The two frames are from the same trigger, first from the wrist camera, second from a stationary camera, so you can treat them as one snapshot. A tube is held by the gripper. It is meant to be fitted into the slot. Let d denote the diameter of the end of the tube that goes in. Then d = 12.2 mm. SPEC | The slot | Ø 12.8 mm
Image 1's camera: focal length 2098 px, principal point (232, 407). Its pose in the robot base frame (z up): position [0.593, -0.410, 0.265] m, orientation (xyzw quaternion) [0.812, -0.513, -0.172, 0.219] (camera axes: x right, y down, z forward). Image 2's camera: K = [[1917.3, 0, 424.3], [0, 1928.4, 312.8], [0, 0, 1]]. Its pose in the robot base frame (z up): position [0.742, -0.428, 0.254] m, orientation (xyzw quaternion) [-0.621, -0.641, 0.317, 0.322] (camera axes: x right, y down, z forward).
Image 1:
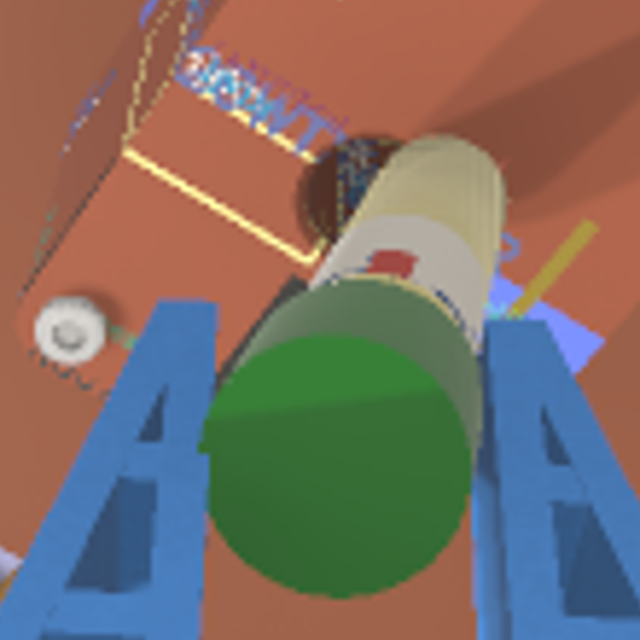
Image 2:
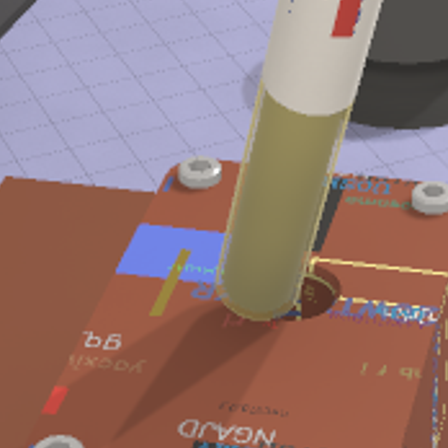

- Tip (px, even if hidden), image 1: (440, 201)
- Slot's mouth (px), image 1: (373, 203)
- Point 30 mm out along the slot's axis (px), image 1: (374, 371)
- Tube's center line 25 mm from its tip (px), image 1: (418, 254)
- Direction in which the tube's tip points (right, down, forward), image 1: [0.16, -0.26, 0.95]
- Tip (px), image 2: (255, 290)
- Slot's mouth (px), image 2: (291, 290)
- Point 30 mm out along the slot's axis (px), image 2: (286, 111)
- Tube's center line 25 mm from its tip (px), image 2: (286, 169)
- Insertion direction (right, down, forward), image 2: [-0.02, 0.81, 0.59]
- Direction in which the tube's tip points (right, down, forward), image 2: [-0.23, 0.64, 0.74]
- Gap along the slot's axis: 2.8 mm
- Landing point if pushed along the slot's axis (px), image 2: (256, 306)
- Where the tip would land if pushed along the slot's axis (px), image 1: (439, 187)

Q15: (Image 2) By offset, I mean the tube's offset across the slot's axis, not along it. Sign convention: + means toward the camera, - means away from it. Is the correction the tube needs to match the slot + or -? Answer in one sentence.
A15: The correction is -.

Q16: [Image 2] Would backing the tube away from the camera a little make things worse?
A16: No

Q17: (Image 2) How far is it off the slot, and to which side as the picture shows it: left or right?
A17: 5.1 mm to the left

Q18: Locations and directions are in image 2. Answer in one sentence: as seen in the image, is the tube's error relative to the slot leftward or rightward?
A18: Its error is leftward.

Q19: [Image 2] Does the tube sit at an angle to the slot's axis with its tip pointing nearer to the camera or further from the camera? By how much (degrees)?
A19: 14 degrees further

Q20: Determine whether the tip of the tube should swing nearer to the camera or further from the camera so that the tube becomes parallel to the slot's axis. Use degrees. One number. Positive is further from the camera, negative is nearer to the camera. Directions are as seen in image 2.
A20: -14

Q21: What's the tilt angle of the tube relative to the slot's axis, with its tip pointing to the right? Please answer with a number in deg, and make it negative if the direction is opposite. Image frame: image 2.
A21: -11

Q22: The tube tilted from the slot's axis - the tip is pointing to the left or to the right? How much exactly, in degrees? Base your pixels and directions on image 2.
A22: 11 degrees left

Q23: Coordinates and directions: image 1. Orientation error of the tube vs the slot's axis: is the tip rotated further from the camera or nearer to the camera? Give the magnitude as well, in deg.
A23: 17 degrees further

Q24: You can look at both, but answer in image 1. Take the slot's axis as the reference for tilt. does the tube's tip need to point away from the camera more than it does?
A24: no
